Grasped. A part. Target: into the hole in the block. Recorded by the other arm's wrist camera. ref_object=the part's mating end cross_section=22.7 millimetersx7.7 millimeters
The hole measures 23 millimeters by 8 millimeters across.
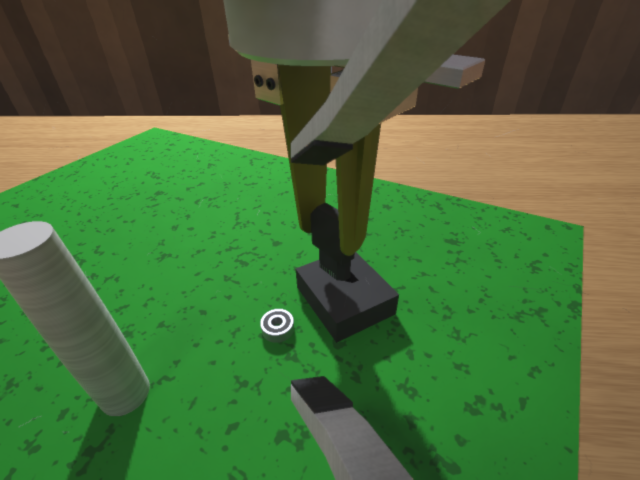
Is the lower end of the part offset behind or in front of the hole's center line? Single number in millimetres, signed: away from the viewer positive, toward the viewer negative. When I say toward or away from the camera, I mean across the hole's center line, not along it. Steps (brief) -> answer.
Tip at (332, 271), hole at (344, 271)
Gap along the axis ≈ 8.9 mm
Pushed straight in, it lands at (332, 281)
Its miss has a component of 9.9 px toward the viewer
Scale that way ≈ 1.09 px/mm
Offset = 9.9 / 1.09 = 9.1 mm
So: -9.1

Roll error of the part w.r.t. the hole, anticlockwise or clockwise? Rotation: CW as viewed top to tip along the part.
anticlockwise

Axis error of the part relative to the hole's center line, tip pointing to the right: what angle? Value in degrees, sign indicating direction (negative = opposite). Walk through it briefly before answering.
Tip at (332, 271)
30 mm back along its center line: (332, 231)
If it were straight, that would be at (332, 231)
The difference has a component of 0.0 px to the left
At about 1.78 px/mm, that's 0.0 / 1.78 = 0.0 mm
Its top leans asin(0.0 / 30) = 0° that way
So: 0

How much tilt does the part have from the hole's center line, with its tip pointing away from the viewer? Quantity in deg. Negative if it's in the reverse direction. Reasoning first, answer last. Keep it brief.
Tip at (332, 271)
30 mm back along its center line: (332, 231)
If it were straight, that would be at (332, 231)
The difference has a component of 0.0 px toward the viewer
At about 1.06 px/mm, that's 0.0 / 1.06 = 0.0 mm
Its top leans asin(0.0 / 30) = 0° that way
So: 0
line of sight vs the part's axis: 47°
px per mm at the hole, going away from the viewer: 1.1
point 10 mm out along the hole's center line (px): (344, 260)
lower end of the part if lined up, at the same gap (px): (344, 261)
